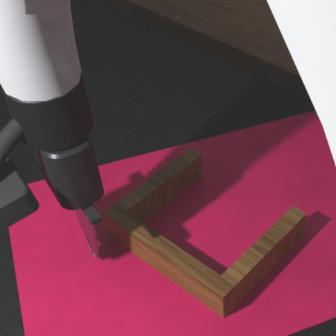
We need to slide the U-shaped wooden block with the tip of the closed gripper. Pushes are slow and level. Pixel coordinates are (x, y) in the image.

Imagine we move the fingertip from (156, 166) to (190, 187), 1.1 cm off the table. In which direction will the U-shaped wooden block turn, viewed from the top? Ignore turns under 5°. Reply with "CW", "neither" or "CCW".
CW
